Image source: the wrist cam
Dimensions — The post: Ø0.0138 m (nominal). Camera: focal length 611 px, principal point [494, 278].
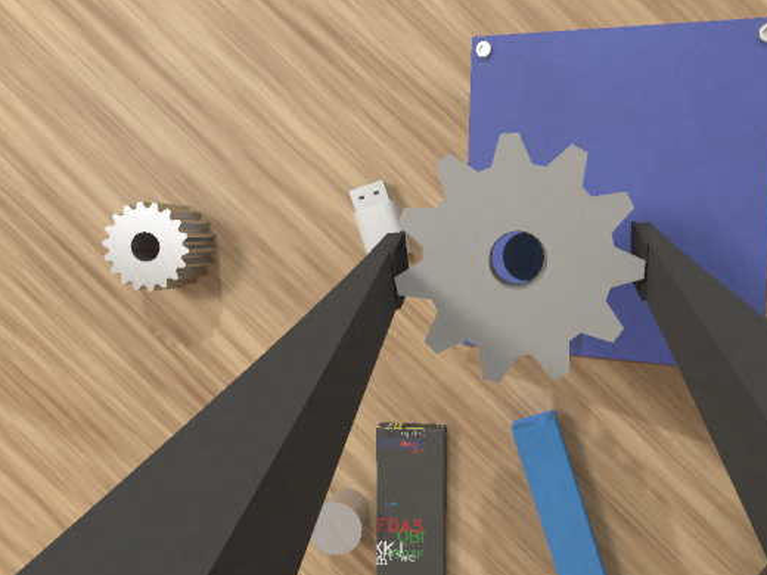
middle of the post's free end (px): [526, 256]
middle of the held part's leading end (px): [518, 257]
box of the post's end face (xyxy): [502, 232, 549, 280]
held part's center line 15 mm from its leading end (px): [518, 259]
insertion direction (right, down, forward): [0.31, -0.06, 0.95]
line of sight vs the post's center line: 15°
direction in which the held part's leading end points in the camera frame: [0.04, -0.07, 1.00]
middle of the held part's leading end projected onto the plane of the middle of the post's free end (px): [526, 256]
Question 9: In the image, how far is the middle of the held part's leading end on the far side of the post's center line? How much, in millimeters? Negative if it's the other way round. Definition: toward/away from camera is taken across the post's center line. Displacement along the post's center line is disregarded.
0.0
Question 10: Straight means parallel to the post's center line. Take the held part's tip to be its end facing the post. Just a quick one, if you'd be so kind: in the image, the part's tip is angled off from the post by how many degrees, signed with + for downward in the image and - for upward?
-2°
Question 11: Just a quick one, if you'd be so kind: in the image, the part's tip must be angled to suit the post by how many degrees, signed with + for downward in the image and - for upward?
+2°
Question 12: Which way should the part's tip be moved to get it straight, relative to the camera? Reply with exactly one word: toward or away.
toward
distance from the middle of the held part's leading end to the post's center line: 0.0 mm
